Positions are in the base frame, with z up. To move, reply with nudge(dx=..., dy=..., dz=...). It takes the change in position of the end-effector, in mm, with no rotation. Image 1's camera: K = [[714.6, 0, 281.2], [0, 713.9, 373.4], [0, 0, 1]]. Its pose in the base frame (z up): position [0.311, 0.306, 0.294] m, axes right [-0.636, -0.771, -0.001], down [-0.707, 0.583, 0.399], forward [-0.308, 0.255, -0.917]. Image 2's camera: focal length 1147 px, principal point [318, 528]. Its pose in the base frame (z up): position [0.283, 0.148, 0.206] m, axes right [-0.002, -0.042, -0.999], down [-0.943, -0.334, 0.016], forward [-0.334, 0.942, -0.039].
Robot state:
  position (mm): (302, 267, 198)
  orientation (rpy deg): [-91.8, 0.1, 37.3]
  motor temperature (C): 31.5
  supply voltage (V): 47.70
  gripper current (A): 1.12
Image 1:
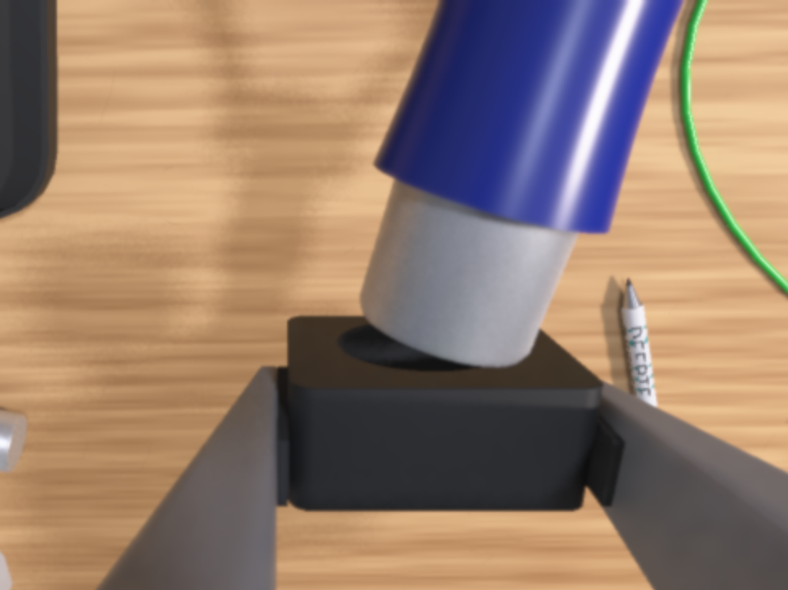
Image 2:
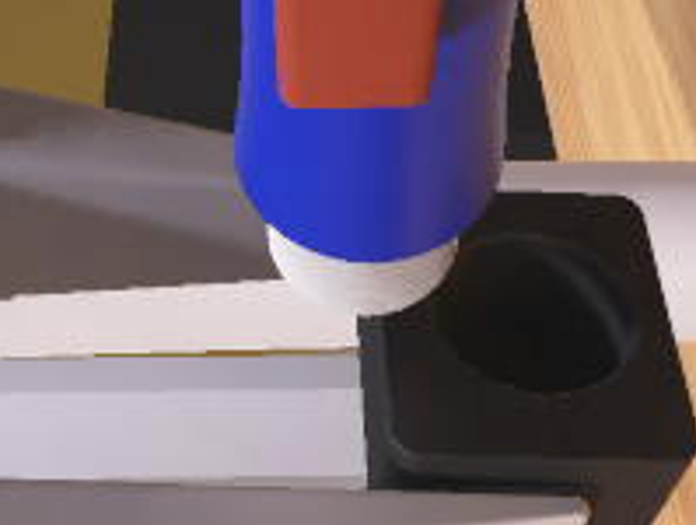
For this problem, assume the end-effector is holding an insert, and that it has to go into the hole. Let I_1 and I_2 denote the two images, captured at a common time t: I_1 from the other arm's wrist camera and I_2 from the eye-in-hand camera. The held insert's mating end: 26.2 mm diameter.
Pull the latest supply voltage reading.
47.70 V
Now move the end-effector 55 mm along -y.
nudge(dx=0, dy=-55, dz=0)
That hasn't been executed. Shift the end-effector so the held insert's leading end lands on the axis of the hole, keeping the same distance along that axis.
nudge(dx=-3, dy=-1, dz=-27)
